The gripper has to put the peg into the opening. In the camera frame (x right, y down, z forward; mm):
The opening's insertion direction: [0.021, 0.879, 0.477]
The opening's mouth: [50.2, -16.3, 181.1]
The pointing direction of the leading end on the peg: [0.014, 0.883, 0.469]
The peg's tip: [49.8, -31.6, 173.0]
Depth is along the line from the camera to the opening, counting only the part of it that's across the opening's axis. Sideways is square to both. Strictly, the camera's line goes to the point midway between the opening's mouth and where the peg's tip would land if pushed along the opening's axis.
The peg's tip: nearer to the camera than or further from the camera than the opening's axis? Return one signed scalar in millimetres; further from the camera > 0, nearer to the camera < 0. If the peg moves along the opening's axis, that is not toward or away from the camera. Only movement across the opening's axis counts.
0

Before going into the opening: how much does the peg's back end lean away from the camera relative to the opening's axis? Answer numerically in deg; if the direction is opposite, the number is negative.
0.6

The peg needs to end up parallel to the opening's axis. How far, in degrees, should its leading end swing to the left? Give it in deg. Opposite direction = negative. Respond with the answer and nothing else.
-0.2
